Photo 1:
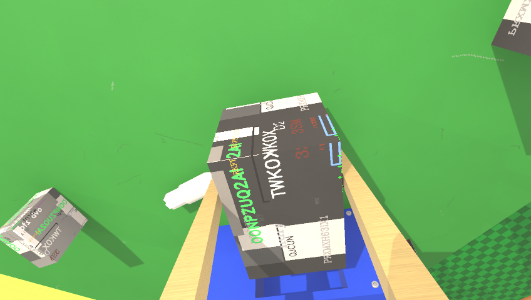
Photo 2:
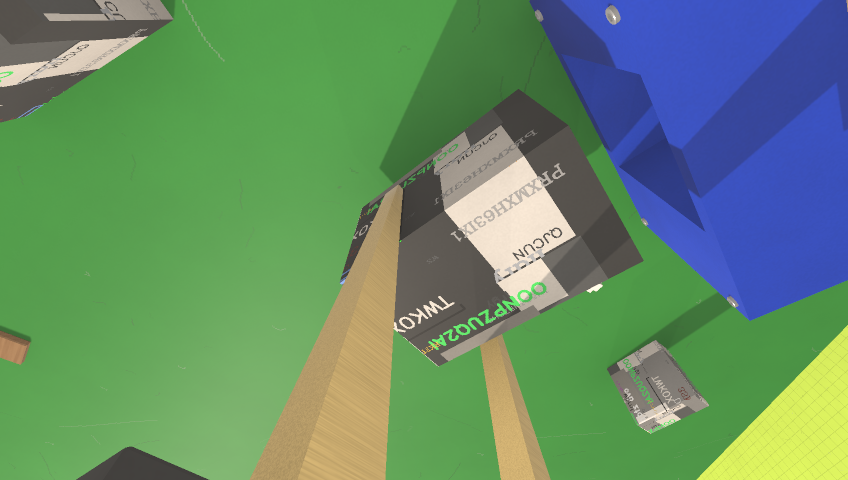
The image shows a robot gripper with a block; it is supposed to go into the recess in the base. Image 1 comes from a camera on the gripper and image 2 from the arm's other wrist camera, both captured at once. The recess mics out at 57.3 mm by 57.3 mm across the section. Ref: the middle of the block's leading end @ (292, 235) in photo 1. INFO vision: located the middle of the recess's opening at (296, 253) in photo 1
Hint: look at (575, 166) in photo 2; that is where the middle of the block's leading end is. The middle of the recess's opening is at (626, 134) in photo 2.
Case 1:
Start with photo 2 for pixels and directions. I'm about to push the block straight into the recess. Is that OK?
Yes. It's lined up and straight, so push it straight in.
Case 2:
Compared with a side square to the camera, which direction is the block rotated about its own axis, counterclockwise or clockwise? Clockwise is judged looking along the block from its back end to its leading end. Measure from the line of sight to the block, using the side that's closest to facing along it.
clockwise
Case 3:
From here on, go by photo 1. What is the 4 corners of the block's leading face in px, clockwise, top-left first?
(252, 210), (326, 200), (346, 268), (249, 279)
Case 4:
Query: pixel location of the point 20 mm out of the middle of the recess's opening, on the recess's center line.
(292, 234)
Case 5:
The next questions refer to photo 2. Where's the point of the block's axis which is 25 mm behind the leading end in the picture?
(515, 205)
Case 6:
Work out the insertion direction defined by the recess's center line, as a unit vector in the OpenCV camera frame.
[0.79, -0.53, -0.32]
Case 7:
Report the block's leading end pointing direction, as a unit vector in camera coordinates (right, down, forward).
[0.79, -0.53, -0.32]
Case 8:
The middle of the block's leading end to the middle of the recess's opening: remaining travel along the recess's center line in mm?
19 mm
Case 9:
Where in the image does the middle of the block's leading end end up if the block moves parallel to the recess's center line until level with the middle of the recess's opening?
(626, 134)
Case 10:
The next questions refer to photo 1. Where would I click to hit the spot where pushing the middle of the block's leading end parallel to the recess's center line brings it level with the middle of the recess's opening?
(296, 253)
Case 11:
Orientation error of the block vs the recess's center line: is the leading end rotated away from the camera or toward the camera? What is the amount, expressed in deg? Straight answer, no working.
0°
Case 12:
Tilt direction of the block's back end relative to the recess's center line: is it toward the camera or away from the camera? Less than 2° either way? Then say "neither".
neither
